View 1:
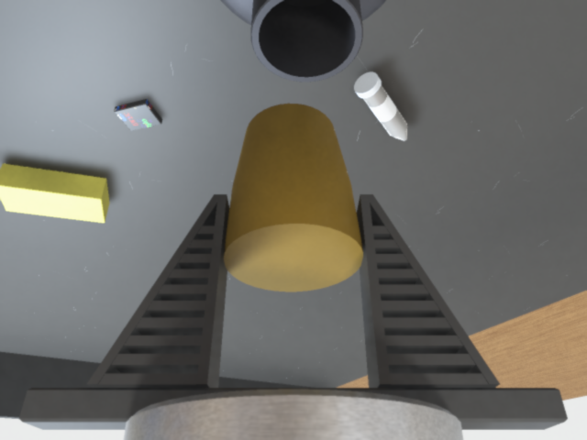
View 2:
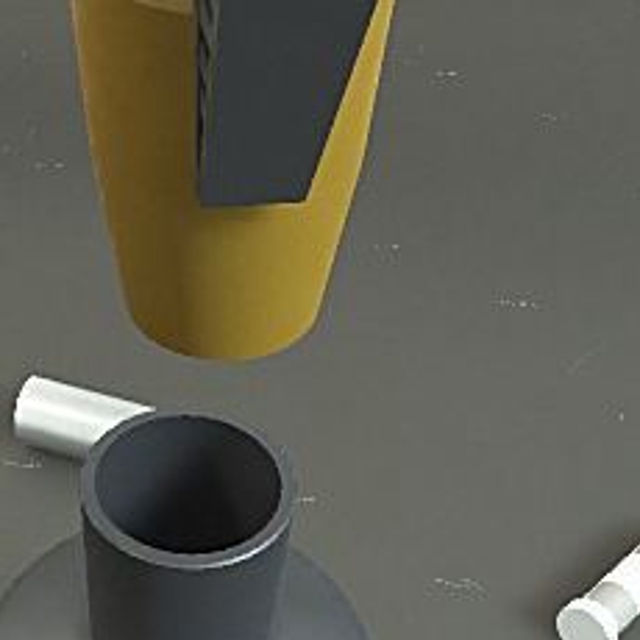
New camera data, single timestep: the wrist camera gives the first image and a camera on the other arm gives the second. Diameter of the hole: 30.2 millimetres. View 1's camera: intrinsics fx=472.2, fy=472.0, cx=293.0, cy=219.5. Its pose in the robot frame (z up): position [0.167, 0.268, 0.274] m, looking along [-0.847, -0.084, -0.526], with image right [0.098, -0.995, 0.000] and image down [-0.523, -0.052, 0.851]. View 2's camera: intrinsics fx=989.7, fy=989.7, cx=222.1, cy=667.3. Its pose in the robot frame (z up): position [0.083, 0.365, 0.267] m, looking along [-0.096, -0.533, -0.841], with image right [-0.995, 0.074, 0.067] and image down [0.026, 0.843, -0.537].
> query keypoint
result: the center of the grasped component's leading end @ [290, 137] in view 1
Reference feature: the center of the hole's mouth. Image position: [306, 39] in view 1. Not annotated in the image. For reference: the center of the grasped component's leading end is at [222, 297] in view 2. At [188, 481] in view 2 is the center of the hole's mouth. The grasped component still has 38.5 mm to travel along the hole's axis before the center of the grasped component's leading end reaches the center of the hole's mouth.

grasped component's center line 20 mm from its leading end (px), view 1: [291, 195]
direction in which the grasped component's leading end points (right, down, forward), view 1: [-0.02, -0.83, 0.56]
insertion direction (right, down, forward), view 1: [0.00, -0.85, 0.53]
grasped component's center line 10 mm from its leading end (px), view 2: [224, 223]
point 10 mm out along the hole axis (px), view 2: [191, 435]
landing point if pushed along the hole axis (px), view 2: [206, 503]
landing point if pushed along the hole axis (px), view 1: [290, 44]

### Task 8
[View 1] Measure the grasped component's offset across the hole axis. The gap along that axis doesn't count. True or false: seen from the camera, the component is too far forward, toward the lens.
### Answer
False

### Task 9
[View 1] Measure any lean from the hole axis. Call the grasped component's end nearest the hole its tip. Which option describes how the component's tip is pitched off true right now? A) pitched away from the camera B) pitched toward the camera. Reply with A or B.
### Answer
A

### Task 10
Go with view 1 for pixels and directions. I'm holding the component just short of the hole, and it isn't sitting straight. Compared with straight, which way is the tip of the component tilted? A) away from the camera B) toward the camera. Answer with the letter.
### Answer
A

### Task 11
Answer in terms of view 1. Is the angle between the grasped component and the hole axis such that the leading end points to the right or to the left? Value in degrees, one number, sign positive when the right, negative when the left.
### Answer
-1

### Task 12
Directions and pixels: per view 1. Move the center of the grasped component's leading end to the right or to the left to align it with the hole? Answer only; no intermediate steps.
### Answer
right

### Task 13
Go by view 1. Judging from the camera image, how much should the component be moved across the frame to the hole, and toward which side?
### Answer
5.1 mm toward the right
